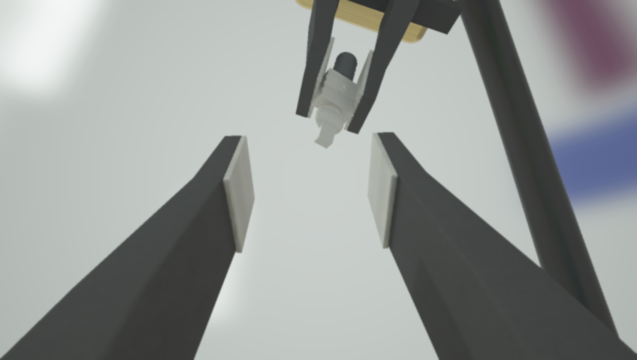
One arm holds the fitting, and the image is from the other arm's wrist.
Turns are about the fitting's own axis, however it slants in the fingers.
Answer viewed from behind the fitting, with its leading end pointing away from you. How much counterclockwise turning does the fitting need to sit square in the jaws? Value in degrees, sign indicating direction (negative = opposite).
-18

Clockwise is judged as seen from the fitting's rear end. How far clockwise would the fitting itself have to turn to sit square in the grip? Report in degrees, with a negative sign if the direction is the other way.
18
